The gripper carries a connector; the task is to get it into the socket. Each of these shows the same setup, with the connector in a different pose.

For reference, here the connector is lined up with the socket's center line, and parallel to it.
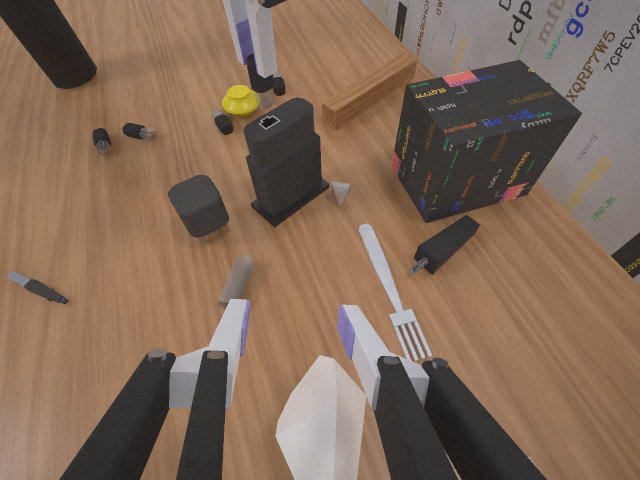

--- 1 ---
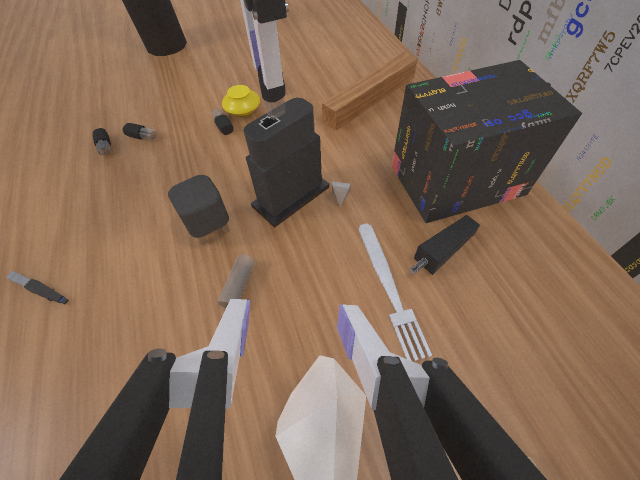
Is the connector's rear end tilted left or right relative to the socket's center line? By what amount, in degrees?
left, 0.2°

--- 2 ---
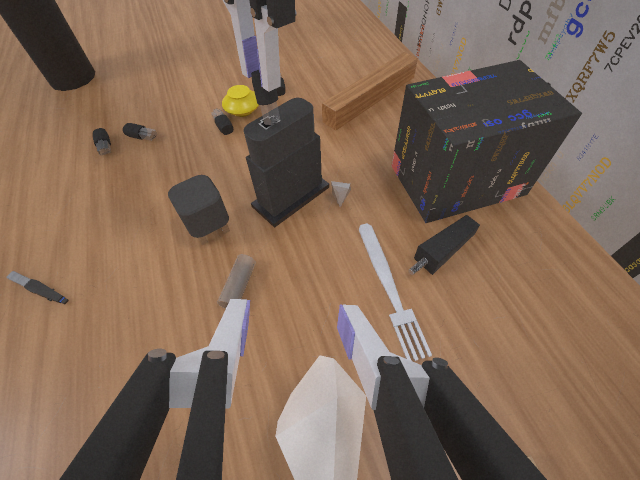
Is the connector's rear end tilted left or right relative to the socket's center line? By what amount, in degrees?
left, 3.0°

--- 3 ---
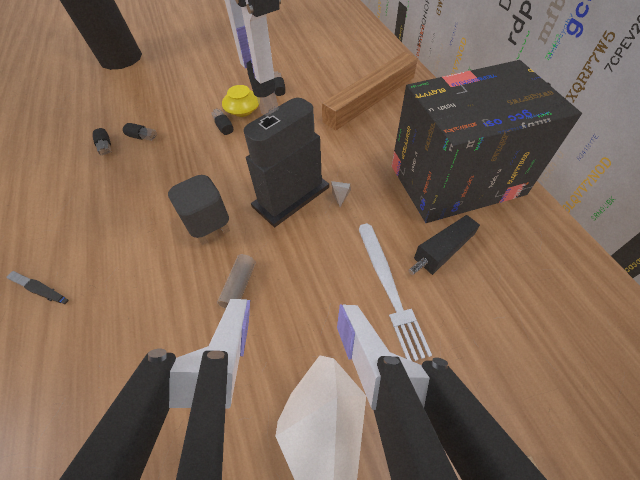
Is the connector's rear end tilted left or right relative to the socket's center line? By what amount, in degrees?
left, 4.9°

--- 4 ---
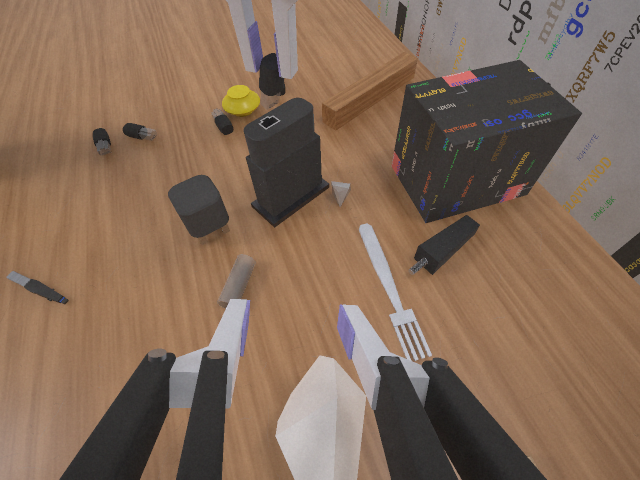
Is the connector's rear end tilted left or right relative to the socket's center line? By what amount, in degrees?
right, 9.6°

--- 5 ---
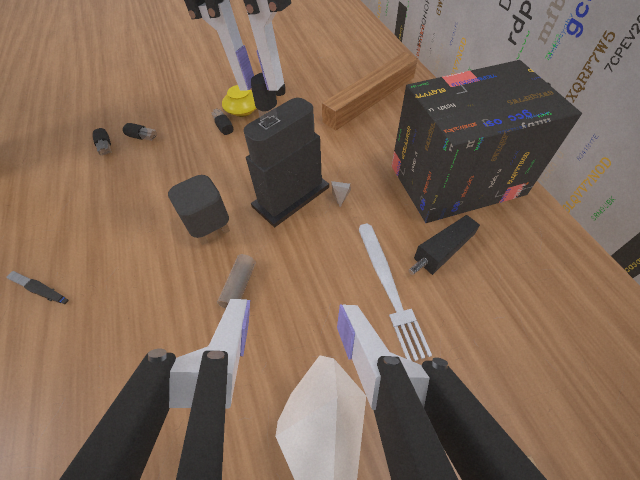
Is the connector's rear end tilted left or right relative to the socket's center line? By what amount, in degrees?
left, 0.2°

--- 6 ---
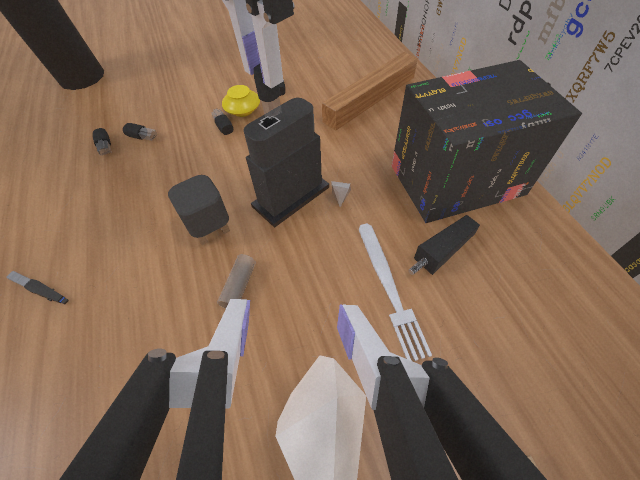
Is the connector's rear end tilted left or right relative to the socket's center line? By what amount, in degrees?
left, 1.8°
